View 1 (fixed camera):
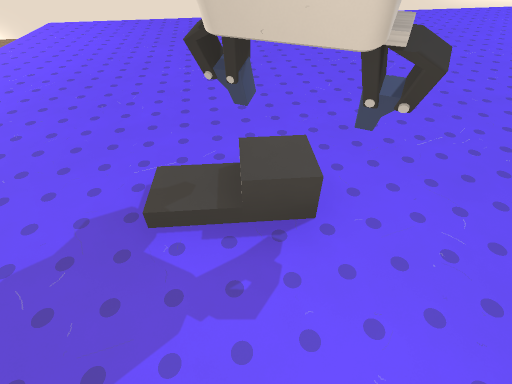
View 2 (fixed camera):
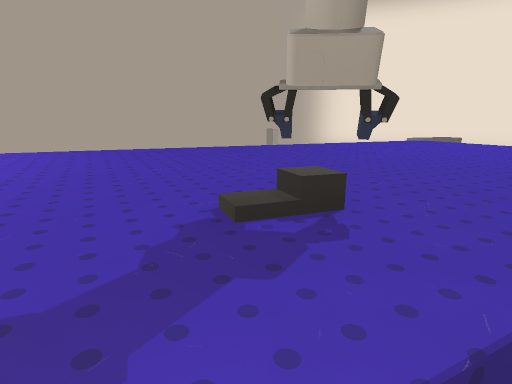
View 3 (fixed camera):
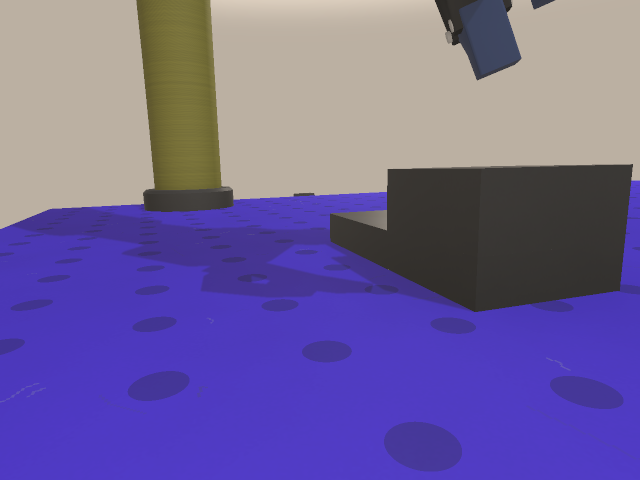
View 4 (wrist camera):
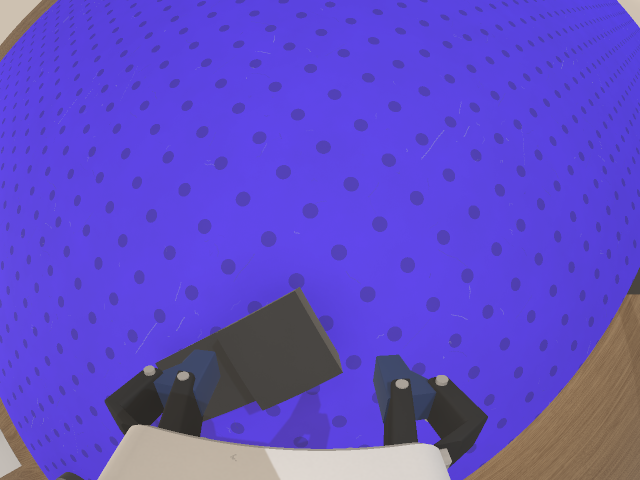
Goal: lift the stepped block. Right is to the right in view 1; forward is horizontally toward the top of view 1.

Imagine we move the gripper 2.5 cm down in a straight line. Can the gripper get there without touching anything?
Yes.
